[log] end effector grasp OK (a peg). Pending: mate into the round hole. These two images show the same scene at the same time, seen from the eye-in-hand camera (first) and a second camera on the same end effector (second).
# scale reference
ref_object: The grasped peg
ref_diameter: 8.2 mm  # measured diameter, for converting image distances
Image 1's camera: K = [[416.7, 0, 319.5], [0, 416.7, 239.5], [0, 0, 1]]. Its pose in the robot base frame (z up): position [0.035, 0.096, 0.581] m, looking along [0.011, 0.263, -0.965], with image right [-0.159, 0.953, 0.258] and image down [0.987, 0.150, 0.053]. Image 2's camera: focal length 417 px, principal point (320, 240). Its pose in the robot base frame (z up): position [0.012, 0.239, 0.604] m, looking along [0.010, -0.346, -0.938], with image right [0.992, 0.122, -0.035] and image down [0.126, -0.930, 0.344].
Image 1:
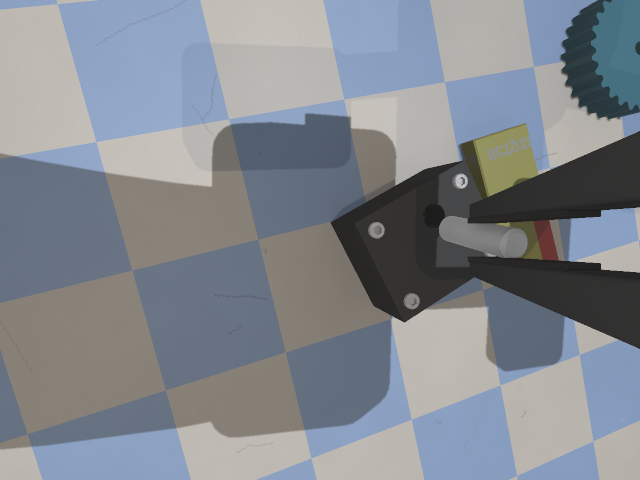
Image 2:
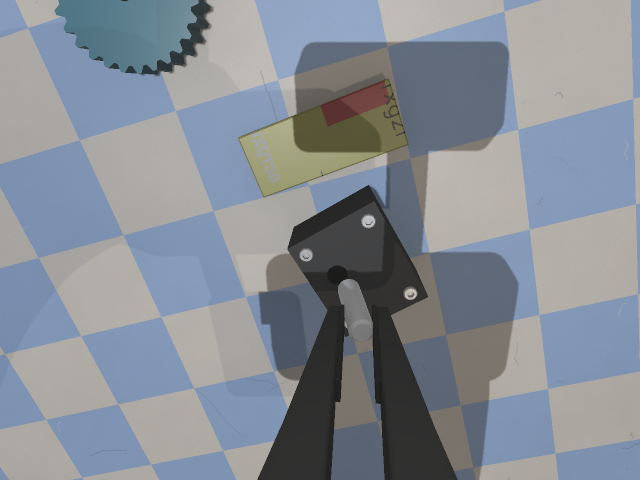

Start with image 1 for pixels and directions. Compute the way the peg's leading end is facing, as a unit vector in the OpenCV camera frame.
[-0.26, -0.16, 0.95]

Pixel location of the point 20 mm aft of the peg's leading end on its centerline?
(489, 238)

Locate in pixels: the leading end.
(448, 228)

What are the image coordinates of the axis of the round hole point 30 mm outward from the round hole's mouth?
(491, 215)

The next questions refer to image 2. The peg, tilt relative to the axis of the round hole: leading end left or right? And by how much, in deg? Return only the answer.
6° left

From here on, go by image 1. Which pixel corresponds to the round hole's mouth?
(434, 215)

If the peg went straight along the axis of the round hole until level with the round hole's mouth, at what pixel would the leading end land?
(432, 227)

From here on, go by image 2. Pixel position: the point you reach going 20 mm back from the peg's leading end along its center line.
(356, 314)

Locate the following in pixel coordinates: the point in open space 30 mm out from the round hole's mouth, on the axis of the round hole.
(337, 313)

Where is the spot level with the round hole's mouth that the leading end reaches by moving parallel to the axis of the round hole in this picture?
(347, 276)

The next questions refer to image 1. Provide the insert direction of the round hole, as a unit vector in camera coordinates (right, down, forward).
[-0.26, -0.05, 0.96]

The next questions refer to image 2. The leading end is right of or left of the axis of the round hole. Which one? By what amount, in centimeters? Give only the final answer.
0.40 cm right

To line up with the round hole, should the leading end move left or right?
Left

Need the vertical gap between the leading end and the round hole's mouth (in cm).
1.01

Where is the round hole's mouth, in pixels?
(337, 275)

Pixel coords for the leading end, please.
(348, 287)

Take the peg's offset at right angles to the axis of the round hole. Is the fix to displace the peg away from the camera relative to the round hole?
No

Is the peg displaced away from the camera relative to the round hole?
Yes
